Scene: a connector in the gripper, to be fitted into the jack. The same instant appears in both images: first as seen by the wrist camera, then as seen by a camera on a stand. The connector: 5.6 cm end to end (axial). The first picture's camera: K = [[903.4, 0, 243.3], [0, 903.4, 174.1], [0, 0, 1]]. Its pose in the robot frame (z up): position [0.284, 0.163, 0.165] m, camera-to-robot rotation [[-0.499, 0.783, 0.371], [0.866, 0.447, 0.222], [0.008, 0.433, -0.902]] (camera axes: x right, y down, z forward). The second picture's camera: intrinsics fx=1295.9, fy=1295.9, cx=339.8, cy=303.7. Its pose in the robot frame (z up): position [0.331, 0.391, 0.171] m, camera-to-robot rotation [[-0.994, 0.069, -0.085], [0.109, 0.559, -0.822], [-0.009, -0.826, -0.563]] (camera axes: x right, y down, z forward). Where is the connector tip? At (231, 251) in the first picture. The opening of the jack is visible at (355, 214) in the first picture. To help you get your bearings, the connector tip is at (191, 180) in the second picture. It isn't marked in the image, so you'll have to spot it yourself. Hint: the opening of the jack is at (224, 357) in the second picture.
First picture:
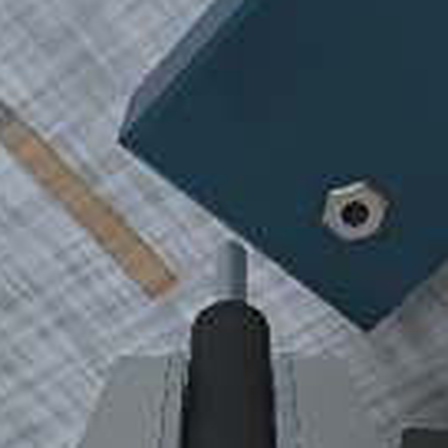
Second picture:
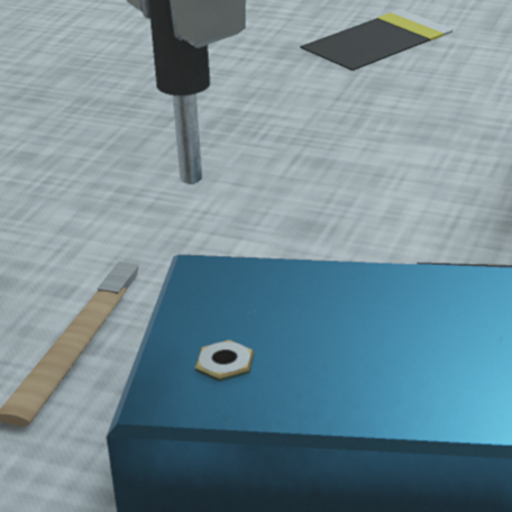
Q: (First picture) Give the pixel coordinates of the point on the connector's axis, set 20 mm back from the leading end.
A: (230, 344)
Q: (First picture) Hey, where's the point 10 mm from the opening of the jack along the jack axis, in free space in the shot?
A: (363, 246)
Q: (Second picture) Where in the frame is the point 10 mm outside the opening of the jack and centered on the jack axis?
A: (221, 308)
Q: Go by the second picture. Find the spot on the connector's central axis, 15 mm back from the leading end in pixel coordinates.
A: (184, 101)
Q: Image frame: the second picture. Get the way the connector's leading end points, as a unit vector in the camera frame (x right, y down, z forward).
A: [0.01, 0.83, 0.56]
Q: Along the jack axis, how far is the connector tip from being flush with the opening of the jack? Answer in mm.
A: 23 mm
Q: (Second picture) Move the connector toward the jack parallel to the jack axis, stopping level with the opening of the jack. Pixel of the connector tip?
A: (200, 293)
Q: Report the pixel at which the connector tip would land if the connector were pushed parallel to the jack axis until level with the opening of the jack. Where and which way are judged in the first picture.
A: (232, 174)
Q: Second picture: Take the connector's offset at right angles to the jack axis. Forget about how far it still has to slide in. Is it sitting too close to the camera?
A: No
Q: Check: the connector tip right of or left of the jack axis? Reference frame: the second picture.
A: Left
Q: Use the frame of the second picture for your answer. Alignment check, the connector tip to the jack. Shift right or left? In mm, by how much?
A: 3 mm right
